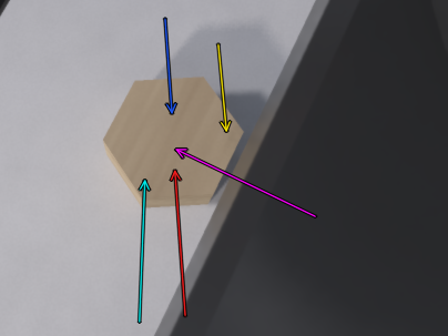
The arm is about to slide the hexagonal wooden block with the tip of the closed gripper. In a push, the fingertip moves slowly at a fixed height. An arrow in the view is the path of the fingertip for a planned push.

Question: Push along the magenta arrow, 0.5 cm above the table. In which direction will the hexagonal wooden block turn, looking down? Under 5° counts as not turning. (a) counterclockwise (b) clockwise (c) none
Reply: c
